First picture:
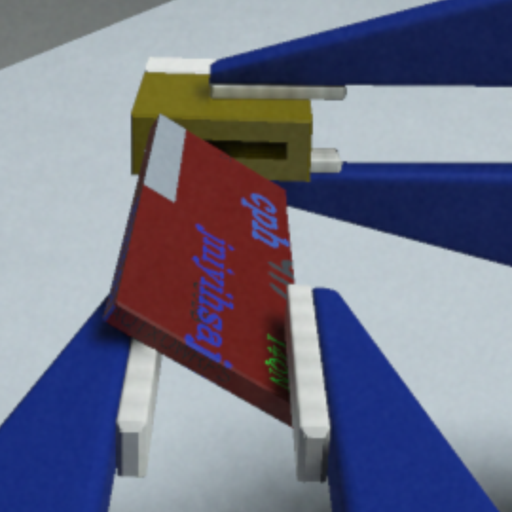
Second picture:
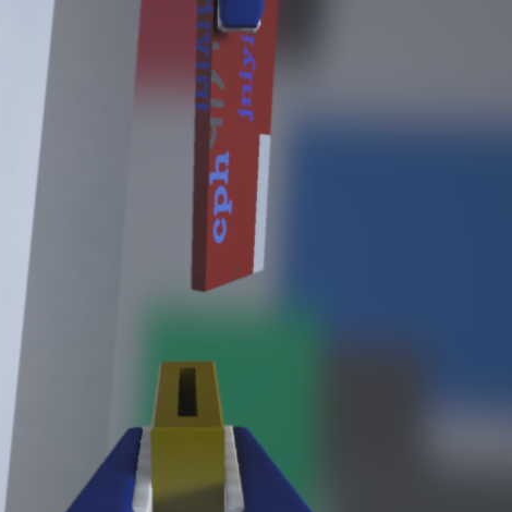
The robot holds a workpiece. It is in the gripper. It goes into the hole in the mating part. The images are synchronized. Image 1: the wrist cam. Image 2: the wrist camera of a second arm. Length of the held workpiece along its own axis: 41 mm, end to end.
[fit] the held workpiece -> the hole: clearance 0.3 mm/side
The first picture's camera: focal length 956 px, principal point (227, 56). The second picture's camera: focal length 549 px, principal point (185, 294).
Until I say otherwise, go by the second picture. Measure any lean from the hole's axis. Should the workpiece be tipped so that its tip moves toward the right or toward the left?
Its tip should move toward the right.

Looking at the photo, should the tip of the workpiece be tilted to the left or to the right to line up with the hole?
To the right.

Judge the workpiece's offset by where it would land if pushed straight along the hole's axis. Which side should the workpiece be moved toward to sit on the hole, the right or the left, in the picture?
left

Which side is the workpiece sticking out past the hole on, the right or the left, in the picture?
right

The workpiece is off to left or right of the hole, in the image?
Right
